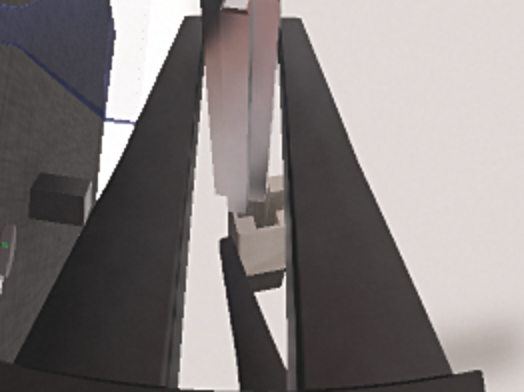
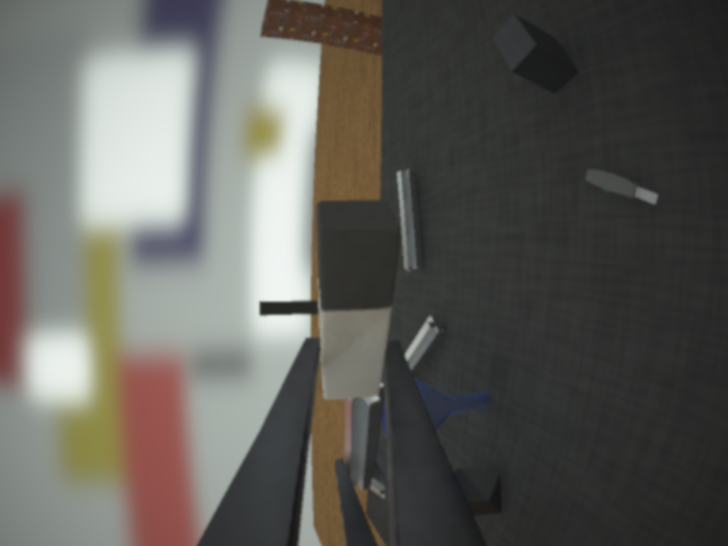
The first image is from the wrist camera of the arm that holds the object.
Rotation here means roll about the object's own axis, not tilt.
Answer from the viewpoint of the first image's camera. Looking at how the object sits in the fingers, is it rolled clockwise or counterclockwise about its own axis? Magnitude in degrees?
9° clockwise
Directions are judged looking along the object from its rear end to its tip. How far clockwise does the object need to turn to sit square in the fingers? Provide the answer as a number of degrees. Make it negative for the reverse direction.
-9
